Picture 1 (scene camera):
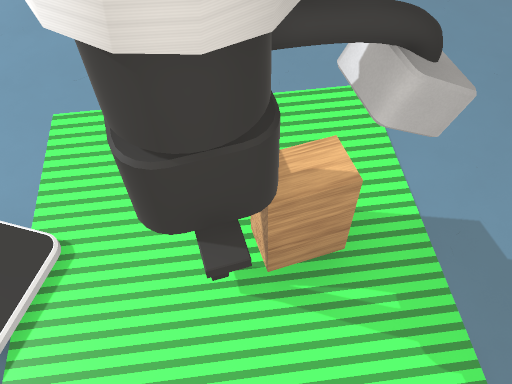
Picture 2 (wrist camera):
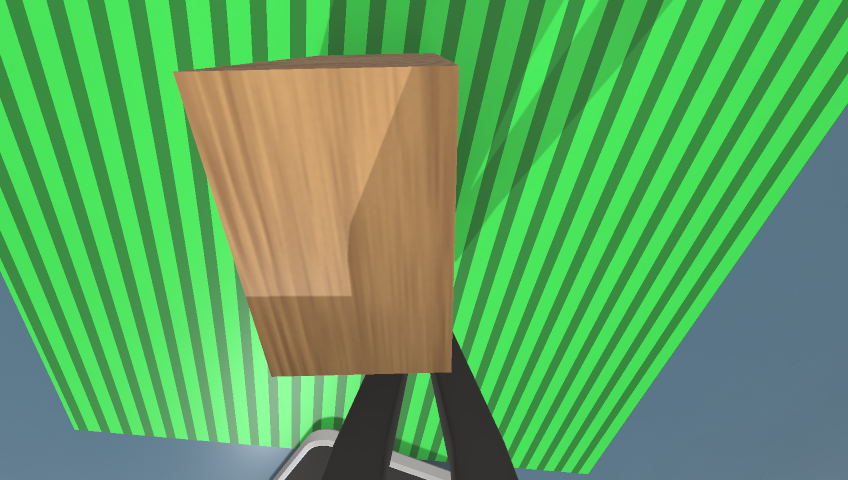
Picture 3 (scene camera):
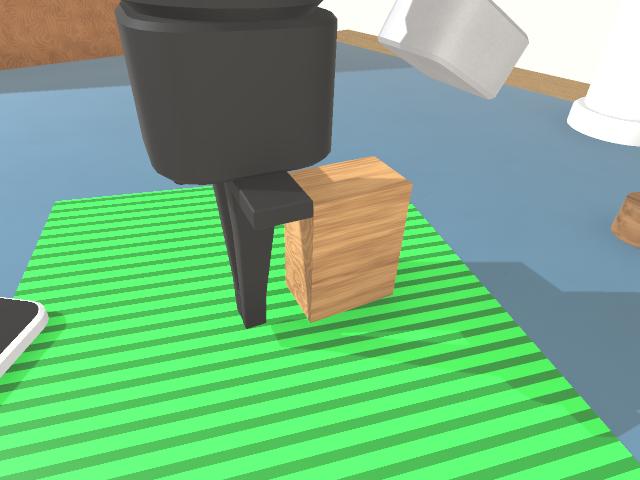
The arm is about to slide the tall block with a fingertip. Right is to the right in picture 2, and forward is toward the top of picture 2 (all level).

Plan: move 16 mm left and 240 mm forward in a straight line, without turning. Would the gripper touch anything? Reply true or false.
true
